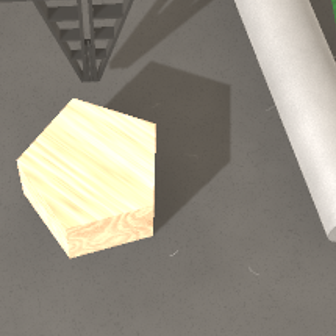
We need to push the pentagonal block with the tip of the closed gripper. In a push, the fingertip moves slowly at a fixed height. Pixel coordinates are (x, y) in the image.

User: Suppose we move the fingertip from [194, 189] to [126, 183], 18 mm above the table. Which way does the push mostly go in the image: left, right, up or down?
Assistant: left

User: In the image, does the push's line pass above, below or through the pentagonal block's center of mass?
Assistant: Through it

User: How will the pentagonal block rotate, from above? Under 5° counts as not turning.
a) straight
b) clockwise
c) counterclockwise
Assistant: a
